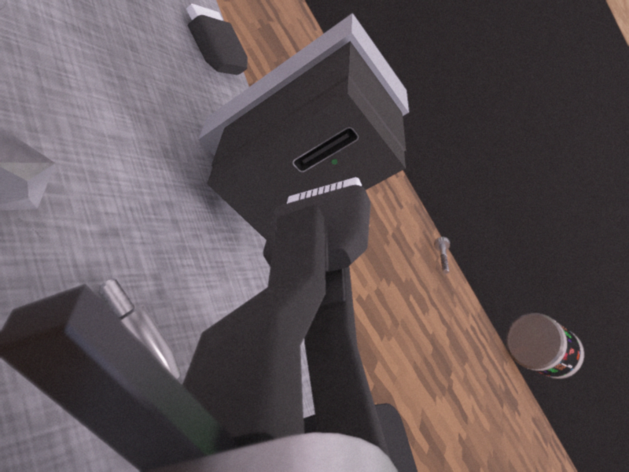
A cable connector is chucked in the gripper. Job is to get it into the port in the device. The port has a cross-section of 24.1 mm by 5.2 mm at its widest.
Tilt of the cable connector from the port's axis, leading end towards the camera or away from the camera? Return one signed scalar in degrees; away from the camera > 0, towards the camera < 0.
2
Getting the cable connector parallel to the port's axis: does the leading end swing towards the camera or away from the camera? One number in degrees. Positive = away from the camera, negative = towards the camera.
-2
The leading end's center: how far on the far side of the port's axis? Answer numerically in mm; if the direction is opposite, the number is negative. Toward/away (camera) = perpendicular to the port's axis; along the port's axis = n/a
0.9
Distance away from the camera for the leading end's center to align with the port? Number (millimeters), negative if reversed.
-0.9
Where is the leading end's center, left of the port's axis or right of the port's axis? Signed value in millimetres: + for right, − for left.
1.1
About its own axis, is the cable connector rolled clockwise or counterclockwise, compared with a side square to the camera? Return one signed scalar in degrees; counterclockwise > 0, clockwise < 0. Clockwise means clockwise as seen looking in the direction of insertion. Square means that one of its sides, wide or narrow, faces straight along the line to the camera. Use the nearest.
31
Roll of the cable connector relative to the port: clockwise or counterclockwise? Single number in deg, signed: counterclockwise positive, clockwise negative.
-14
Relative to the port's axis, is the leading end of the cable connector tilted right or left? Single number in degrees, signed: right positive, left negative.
3
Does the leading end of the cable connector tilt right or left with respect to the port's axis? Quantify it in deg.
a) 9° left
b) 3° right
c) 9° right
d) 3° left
b
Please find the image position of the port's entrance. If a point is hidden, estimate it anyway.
(325, 150)
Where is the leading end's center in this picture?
(324, 192)
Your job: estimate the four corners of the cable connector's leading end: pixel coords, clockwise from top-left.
(287, 196), (357, 176), (363, 188), (293, 207)
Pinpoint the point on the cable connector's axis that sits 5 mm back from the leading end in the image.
(322, 202)
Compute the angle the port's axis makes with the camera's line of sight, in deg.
34°
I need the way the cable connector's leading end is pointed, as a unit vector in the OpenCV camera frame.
[0.12, -0.64, 0.76]
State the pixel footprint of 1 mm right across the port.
3.0
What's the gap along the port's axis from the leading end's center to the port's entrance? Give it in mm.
21.7 mm
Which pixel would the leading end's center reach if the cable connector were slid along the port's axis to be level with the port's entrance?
(327, 152)
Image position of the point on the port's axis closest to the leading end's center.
(321, 189)
